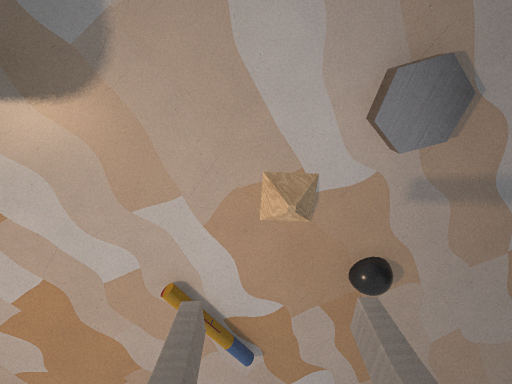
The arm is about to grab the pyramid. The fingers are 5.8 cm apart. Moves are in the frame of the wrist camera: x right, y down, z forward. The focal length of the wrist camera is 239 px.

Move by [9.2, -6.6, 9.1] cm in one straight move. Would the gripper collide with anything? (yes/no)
no

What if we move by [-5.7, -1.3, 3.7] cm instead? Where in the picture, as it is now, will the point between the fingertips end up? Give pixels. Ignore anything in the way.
[166, 256]

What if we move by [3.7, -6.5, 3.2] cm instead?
[345, 158]

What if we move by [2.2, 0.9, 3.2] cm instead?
[314, 301]

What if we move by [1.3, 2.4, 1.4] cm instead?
[304, 353]
